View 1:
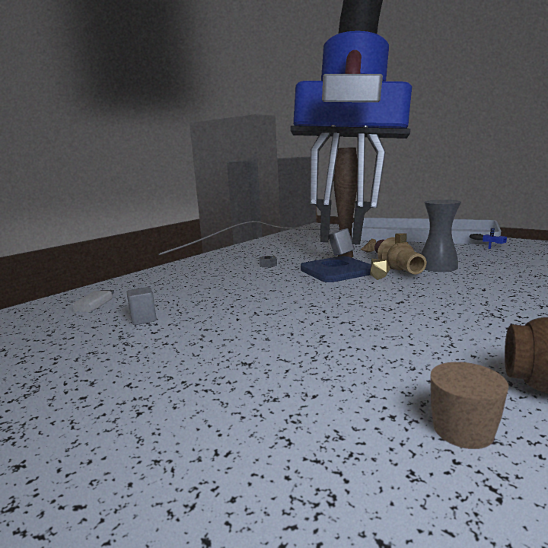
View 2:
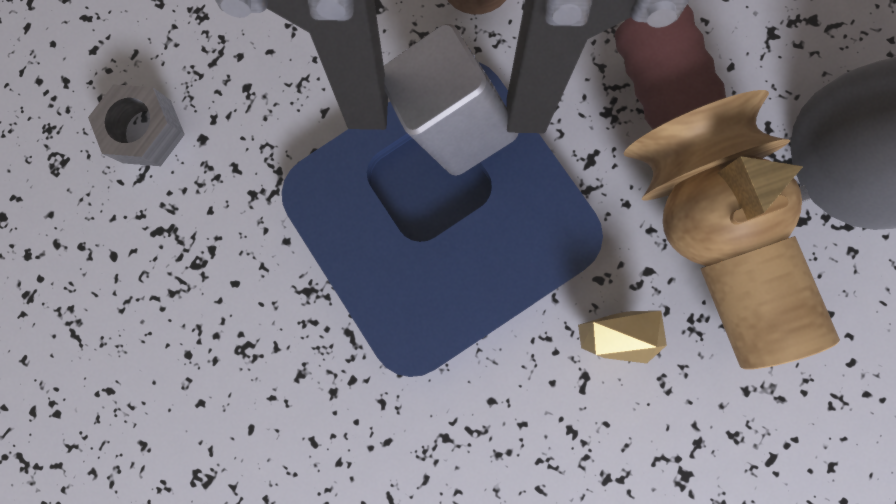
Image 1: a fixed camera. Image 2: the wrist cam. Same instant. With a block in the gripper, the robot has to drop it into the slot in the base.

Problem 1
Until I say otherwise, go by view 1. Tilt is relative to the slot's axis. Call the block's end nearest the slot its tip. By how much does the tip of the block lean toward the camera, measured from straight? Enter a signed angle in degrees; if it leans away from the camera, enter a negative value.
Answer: 8°

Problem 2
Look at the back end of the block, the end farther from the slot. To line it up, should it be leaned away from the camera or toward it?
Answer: Toward it

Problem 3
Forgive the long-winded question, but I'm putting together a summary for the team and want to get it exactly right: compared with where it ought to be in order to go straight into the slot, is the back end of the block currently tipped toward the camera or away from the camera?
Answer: Away

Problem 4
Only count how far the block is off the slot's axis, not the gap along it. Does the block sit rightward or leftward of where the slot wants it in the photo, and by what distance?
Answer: Rightward, 11.4 mm

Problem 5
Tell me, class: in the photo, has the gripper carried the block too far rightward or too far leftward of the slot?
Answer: It has carried it too far rightward.

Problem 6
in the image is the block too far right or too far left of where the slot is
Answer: too far right

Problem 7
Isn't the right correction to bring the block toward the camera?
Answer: Yes

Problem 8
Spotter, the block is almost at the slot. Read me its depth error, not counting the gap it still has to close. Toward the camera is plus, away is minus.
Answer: -10.3 mm

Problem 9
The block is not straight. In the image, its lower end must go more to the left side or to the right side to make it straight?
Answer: left

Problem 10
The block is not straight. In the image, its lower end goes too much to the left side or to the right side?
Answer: right
